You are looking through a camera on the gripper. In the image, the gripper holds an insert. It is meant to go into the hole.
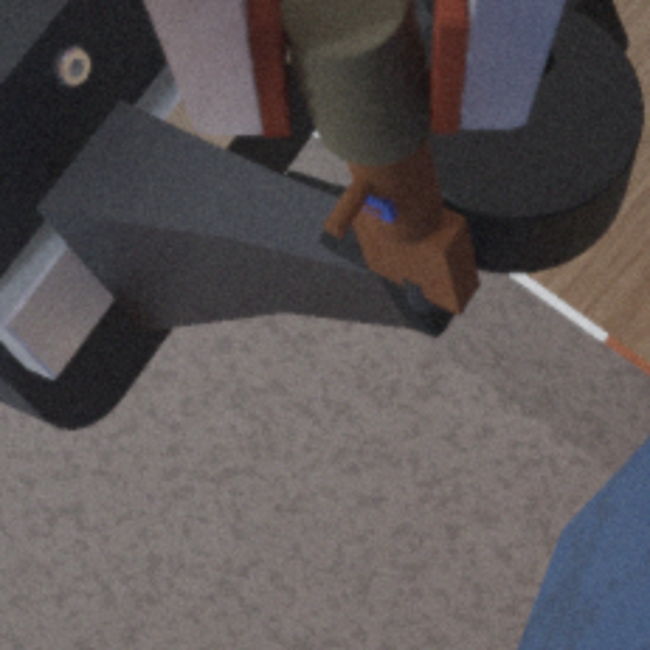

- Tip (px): [429, 293]
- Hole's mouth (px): [532, 59]
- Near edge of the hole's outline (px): [530, 78]
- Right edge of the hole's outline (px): [554, 62]
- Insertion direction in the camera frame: [-0.08, 0.40, 0.91]
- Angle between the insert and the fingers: 9°
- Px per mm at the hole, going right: 8.5
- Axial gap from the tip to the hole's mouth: 3.6 mm
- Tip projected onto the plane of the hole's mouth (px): [429, 305]
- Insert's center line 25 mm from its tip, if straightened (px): [434, 195]
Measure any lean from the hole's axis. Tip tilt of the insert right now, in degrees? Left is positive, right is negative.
-7°
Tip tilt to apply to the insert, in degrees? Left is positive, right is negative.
+7°
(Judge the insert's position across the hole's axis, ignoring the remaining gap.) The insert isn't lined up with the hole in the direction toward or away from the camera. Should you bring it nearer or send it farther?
Farther
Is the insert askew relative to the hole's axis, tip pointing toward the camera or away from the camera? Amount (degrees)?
1° away
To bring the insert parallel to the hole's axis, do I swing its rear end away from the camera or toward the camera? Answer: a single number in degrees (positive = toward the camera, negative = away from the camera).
-1
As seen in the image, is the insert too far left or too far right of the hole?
Too far left
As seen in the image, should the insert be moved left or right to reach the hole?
Right
